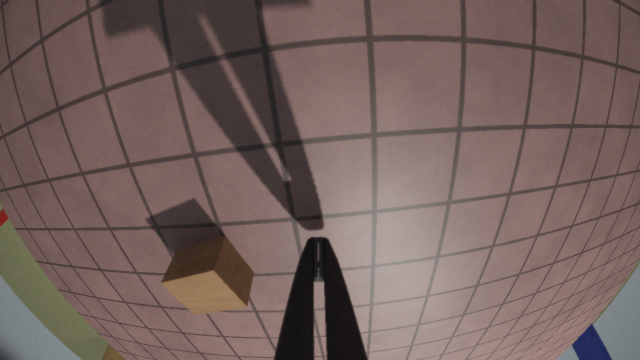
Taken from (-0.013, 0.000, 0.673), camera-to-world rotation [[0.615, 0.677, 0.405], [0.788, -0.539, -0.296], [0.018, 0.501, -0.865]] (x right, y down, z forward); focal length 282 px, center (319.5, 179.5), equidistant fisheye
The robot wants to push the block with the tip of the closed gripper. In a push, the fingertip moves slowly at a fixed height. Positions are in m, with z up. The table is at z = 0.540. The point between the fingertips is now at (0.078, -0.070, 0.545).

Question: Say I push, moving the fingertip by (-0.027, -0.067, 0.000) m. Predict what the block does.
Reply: It slides, and turns counterclockwise by about 25° (seen from above).
